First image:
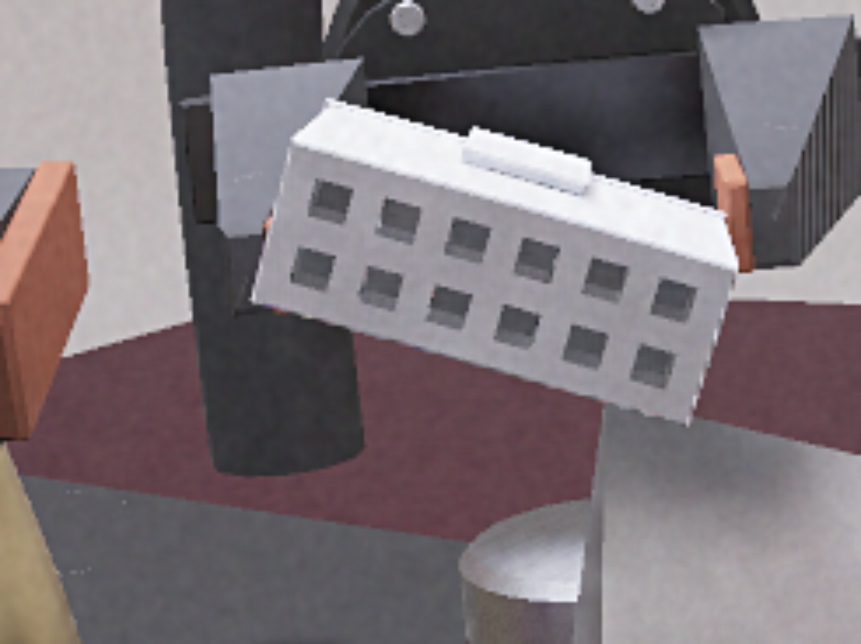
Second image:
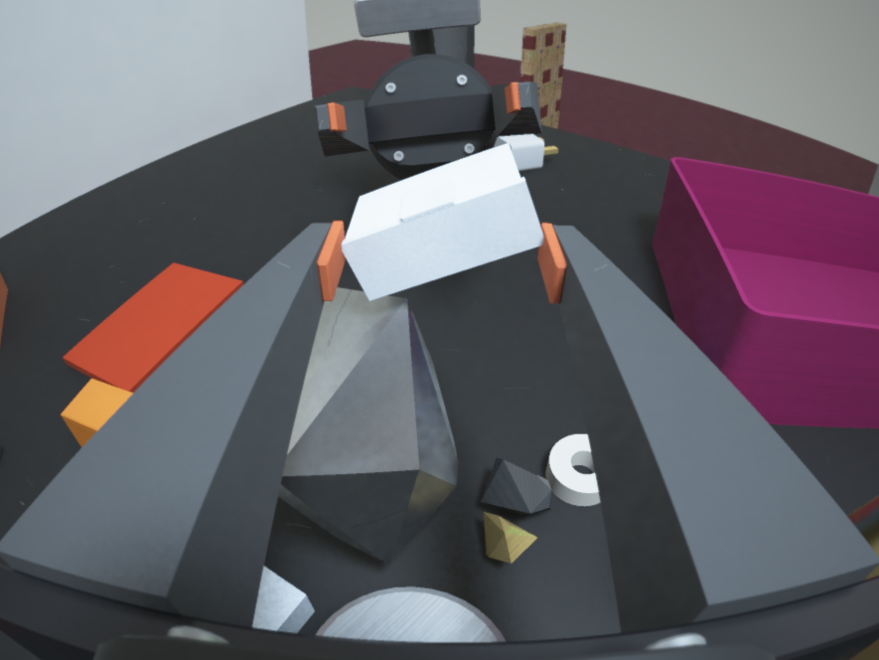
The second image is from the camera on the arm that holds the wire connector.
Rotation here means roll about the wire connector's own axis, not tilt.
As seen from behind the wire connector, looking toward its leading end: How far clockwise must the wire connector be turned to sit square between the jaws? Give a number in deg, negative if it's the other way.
22

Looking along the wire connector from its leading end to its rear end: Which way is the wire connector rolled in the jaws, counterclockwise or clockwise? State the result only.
Clockwise

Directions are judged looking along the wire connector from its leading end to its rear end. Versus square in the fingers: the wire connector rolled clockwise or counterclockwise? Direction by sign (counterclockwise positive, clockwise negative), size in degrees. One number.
-22
